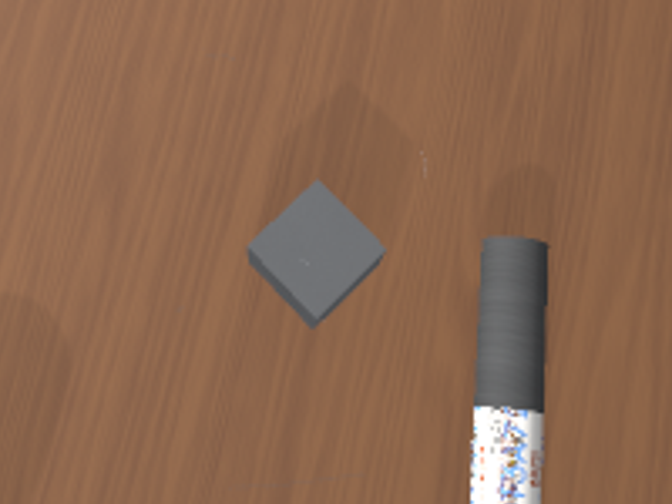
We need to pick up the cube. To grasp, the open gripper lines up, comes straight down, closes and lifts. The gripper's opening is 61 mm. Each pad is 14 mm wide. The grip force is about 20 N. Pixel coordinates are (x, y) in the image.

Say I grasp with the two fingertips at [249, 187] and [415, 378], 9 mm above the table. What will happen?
It's held firmly, and lifts cleanly.
